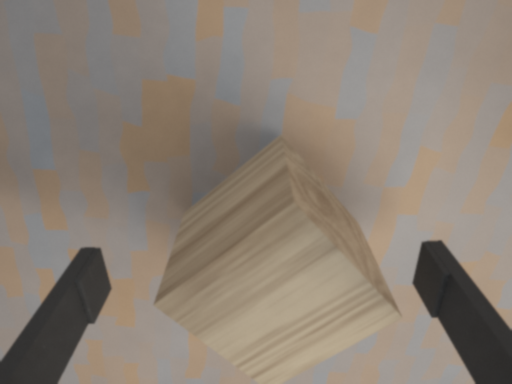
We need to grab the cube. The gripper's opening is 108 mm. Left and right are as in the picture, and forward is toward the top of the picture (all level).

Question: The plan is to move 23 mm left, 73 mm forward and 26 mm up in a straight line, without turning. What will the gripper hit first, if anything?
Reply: Nothing
